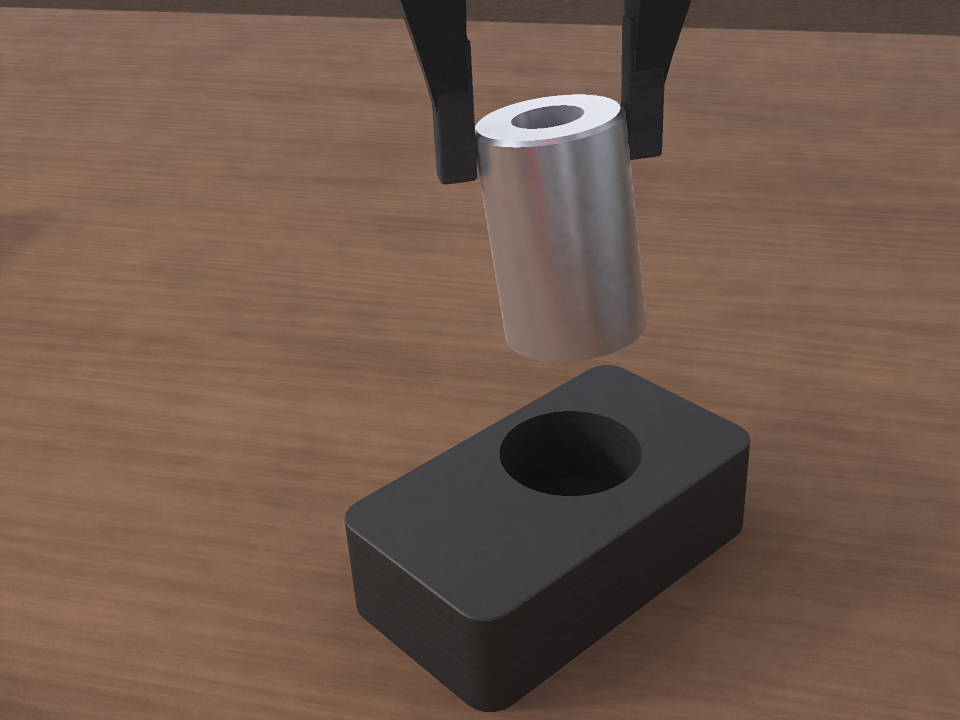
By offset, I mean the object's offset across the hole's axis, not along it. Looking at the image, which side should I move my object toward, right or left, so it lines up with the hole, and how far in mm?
Left, 1.7 mm

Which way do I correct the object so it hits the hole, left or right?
left

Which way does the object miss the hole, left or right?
right

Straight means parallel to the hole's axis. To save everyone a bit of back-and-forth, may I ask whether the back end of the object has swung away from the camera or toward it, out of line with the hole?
Away

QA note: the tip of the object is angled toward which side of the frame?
Right

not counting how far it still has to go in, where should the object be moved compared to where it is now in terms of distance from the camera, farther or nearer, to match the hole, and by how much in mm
farther, 1.0 mm

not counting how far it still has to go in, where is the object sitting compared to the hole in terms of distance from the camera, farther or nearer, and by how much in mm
nearer, 1.0 mm

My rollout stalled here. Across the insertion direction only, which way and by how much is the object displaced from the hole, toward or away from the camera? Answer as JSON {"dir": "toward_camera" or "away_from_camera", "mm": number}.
{"dir": "toward_camera", "mm": 1.0}
